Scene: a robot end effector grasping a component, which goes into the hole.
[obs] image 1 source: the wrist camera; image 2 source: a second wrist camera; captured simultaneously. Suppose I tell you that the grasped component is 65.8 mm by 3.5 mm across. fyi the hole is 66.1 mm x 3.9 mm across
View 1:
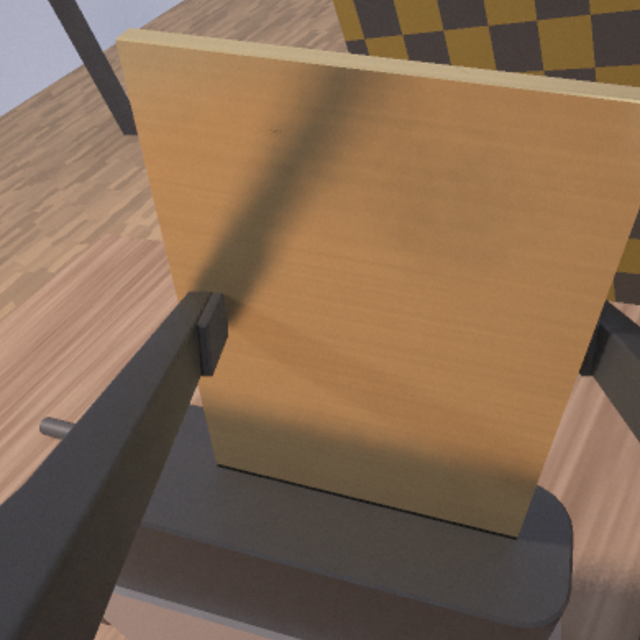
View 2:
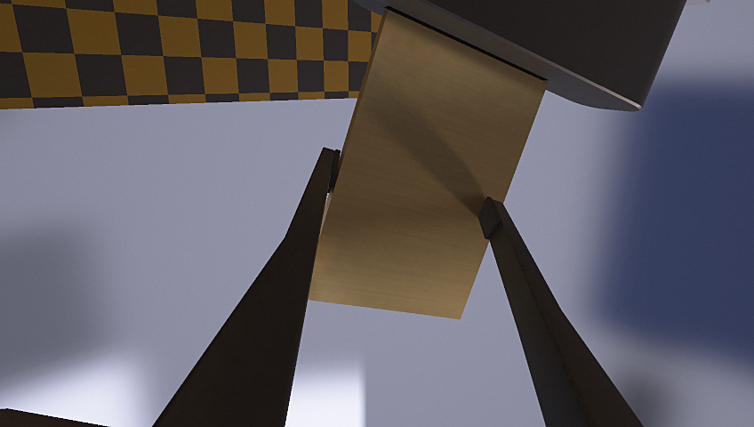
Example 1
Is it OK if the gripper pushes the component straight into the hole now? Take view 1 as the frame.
Yes. It's lined up and straight, so slide it straight in.
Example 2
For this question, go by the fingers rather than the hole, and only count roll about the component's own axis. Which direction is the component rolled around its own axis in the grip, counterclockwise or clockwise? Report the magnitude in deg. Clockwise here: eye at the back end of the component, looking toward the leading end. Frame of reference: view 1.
15 degrees clockwise
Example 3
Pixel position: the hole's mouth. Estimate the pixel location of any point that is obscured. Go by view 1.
(362, 494)
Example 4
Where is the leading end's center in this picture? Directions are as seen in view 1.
(362, 492)
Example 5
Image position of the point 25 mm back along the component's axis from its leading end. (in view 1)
(364, 422)
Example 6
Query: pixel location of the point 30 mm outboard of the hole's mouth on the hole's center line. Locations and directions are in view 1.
(365, 408)
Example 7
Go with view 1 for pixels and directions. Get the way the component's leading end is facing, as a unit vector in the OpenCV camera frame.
[0.00, 0.71, 0.70]
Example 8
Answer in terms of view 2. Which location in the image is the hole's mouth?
(473, 47)
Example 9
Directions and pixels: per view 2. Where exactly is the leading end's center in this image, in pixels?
(473, 49)
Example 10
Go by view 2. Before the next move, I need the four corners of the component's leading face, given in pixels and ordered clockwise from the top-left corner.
(383, 10), (388, 8), (548, 82), (541, 82)
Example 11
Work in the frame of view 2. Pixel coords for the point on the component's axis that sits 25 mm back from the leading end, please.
(448, 123)
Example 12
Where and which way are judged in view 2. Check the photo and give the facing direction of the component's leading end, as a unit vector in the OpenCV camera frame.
[0.30, -0.94, -0.17]
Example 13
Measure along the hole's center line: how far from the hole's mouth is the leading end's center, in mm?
0.8 mm
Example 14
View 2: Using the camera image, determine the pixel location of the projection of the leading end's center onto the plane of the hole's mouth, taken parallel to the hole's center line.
(473, 47)
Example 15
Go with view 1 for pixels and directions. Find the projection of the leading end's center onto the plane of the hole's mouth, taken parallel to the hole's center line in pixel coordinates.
(362, 494)
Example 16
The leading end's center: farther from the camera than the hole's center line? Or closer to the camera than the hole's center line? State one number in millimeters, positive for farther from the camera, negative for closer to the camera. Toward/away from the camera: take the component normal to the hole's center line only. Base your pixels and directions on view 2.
0.0
